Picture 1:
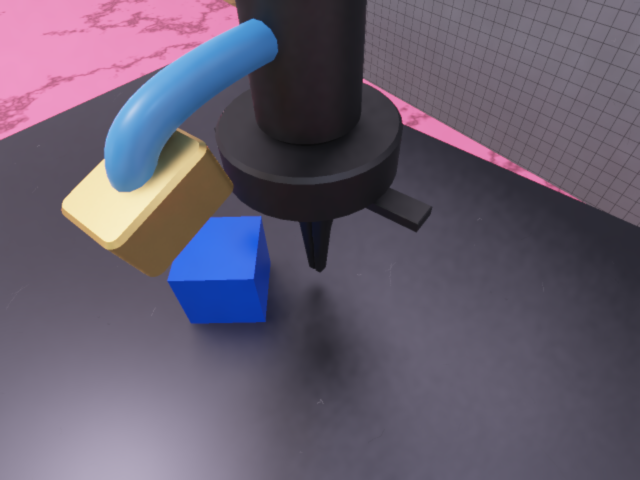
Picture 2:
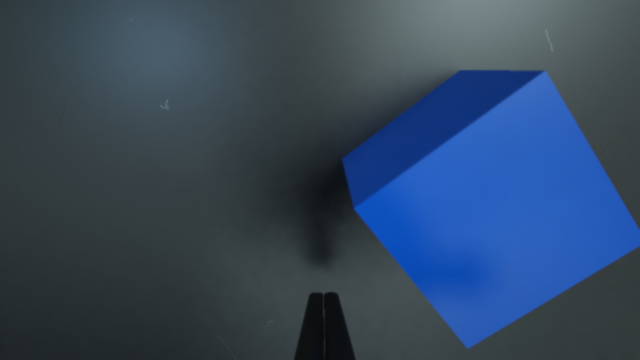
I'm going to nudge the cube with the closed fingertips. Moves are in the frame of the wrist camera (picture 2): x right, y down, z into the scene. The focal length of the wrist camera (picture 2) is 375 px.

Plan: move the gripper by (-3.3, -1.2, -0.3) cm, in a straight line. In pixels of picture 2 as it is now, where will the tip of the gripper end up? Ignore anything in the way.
(221, 267)

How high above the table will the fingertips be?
1.2 cm

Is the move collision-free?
Yes
